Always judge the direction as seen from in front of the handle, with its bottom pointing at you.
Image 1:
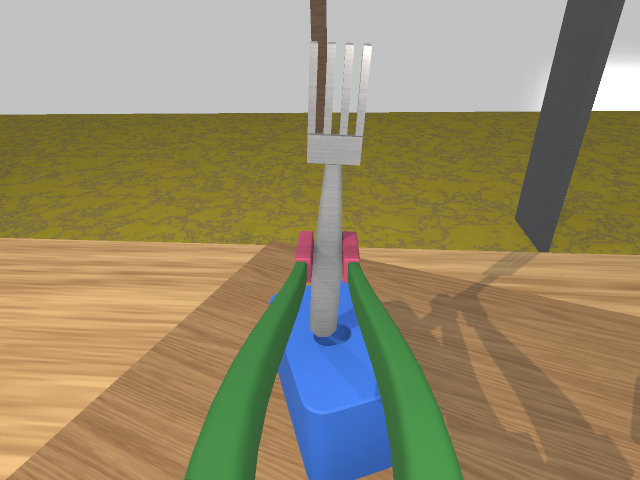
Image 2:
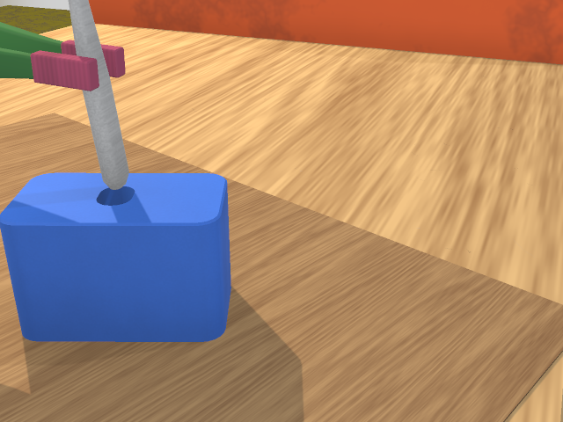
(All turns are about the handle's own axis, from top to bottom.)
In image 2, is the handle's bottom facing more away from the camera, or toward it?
away
